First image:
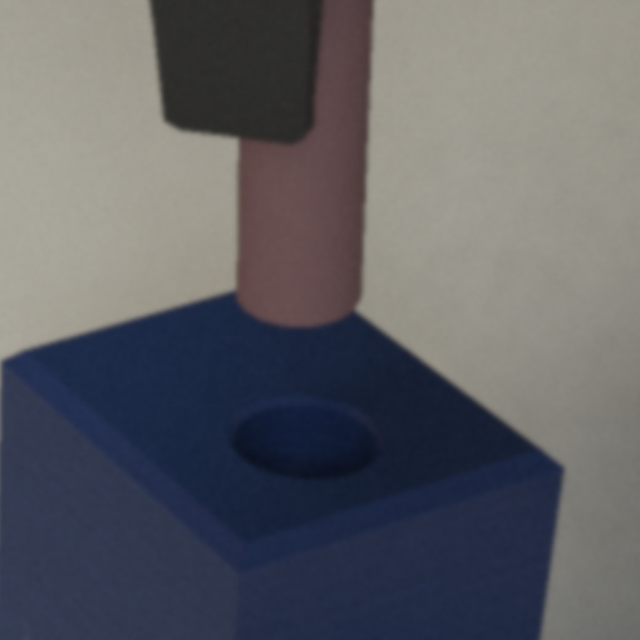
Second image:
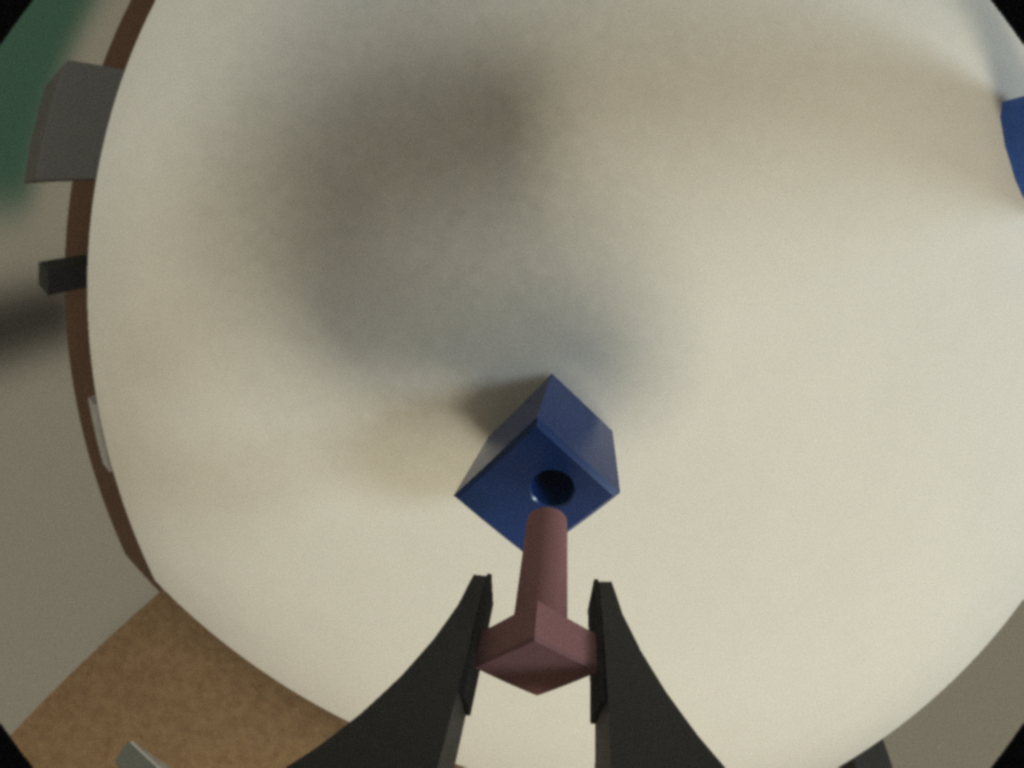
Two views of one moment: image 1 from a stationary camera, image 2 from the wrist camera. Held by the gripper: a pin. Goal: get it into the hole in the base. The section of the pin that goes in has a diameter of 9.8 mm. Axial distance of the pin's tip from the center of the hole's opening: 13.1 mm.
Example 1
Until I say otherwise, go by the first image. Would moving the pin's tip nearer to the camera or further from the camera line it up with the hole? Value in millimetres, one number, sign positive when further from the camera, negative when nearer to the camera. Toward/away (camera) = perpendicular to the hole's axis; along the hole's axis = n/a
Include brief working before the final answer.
The first image: leading end at (298, 291), hole at (305, 436)
The second image: leading end at (546, 523), hole at (552, 489)
Let g be the gap along the axis, d the offset away from the first image's camera, and s the offset to the right in the first image
s ≈ -1.5 mm
In the first image it looks 11.3 mm out along the axis: 0.85 g + 0.53 d = 11.3
In the second image it looks 0.3 mm across the axis (right is positive): -0.96 d - 0.29 s = 0.3
Solving: g = 13.2 mm, d = 0.1 mm
=> -0.1
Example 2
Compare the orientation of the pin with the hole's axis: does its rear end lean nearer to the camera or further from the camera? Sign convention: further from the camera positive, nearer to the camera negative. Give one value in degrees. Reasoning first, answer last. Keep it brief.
If it were straight, the pin would be seen about 61° from end-on
It's seen about 57° from end-on
Its rear end leans 61 - 57 = 4° nearer to the camera, so its leading end points further from the camera
=> -4
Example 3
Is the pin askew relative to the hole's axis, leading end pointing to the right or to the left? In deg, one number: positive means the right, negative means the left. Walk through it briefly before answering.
Leading end at (298, 291)
10 mm back along its center line: (301, 181)
If it were straight, that would be at (308, 177)
The difference has a component of 6.1 px to the left
At about 13.24 px/mm, that's 6.1 / 13.24 = 0.5 mm
Its rear end leans asin(0.5 / 10) = 3° that way, so its leading end points to the right
=> 3
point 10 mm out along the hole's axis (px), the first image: (314, 328)
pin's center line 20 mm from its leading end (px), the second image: (542, 584)
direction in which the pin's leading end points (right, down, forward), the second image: [0.11, -0.32, 0.94]
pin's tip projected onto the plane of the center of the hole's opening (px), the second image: (552, 493)
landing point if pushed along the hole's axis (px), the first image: (287, 434)
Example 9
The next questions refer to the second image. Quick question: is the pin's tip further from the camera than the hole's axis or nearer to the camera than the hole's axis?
further
